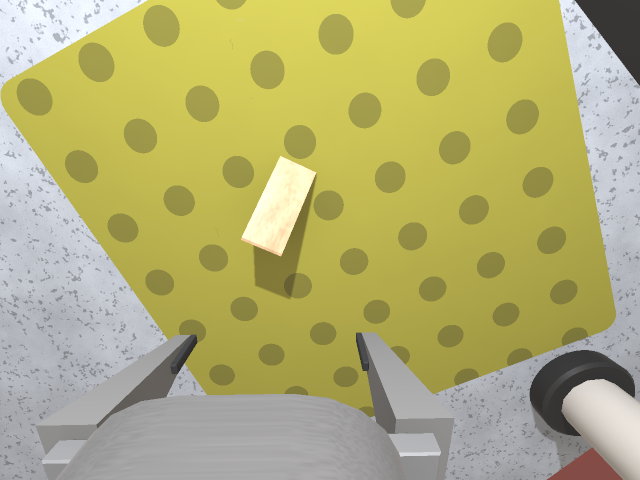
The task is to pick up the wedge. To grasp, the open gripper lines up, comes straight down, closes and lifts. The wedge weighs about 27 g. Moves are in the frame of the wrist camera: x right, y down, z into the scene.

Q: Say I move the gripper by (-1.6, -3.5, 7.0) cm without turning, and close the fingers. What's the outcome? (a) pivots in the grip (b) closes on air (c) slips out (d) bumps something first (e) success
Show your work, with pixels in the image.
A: Open fingertips: (218, 254) and (321, 253)
Their height above the table: 4.8 cm
Way in: clear.
Between the pads: nothing. They close 0.7 cm short of it.
Answer: b
